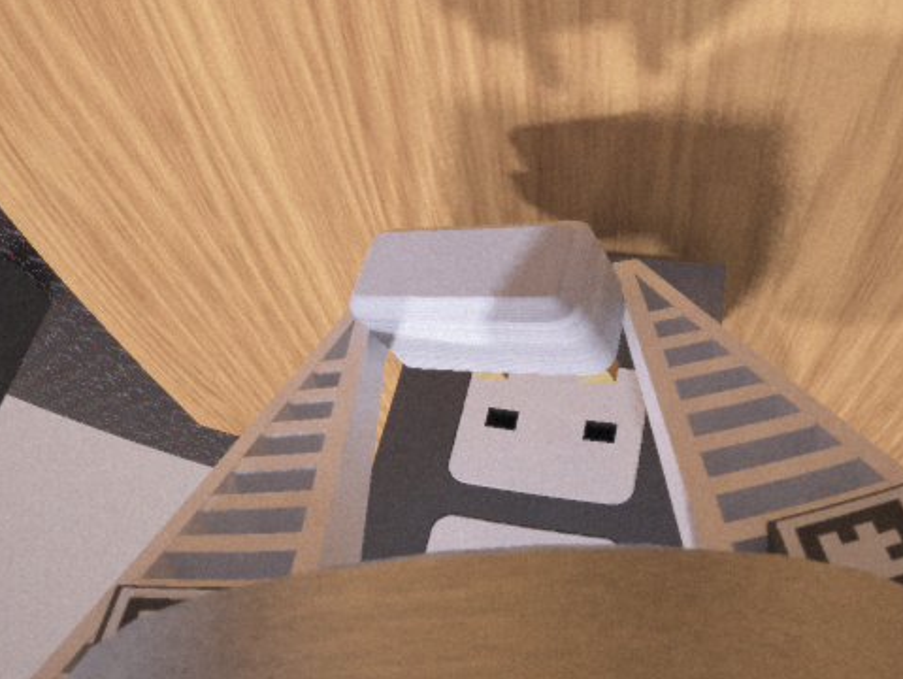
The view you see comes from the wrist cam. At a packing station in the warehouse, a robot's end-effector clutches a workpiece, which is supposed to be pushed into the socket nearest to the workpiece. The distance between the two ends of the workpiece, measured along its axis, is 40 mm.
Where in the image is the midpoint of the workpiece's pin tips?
[547, 373]
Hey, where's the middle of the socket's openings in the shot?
[550, 425]
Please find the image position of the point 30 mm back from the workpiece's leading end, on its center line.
[483, 294]
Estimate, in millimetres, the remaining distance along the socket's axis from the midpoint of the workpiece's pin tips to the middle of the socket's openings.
29.2 mm
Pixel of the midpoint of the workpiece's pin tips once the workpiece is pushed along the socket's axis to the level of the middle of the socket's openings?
[558, 426]
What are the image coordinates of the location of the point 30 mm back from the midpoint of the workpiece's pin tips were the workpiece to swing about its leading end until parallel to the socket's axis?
[532, 297]
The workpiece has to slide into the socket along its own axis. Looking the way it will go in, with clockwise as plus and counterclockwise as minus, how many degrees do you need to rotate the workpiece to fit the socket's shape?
-2°
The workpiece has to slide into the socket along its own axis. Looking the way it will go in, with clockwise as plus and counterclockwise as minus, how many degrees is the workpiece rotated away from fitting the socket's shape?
+2°
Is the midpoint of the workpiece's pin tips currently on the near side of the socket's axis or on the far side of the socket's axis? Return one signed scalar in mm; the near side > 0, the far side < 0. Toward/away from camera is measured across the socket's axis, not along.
0.5
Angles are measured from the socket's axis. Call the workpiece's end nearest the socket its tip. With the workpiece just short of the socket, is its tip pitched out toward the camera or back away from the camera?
Out toward the camera
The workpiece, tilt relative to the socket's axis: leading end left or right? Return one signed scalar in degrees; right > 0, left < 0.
15
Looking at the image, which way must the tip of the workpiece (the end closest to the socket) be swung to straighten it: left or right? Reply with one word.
left
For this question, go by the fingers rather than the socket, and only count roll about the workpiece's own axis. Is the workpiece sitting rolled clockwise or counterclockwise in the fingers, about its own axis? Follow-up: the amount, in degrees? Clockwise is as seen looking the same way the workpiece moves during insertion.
Clockwise, 20°
